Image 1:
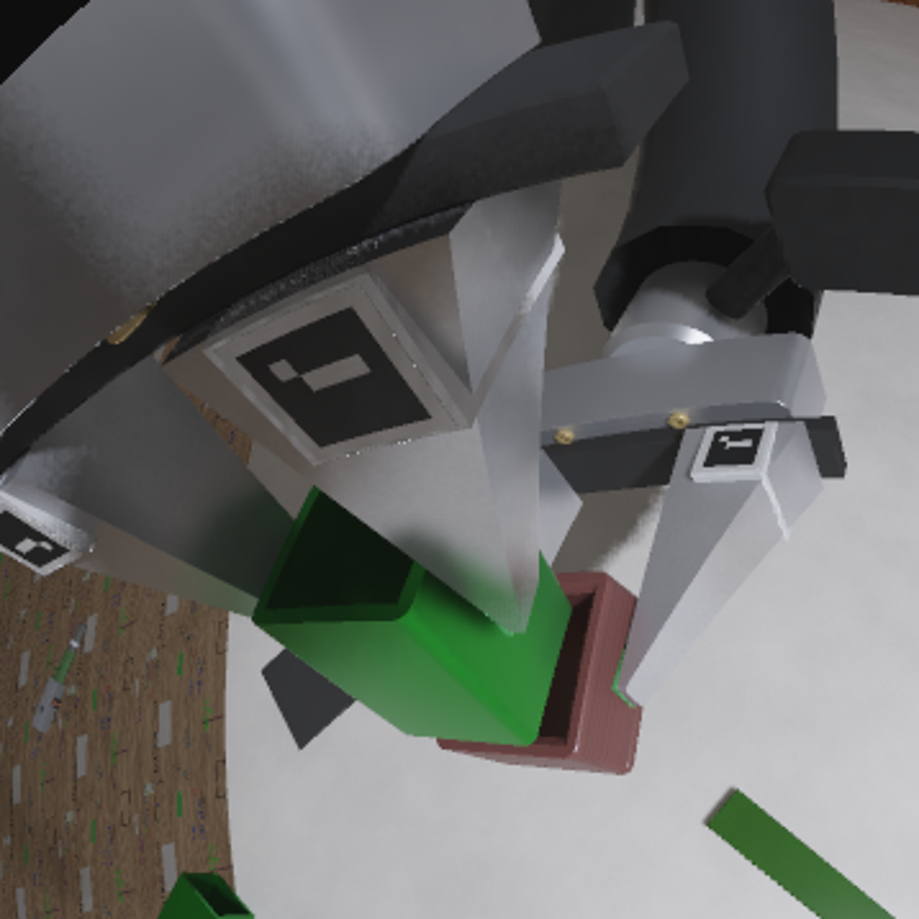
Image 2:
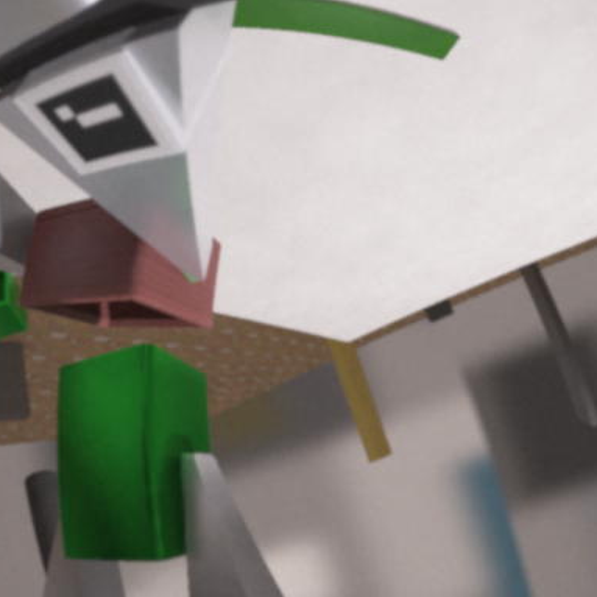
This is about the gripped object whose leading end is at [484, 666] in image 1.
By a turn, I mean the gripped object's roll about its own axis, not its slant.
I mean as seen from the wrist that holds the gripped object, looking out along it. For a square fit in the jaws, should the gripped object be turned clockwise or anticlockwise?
anticlockwise
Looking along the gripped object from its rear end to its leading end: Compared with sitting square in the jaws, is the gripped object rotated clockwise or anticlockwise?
clockwise
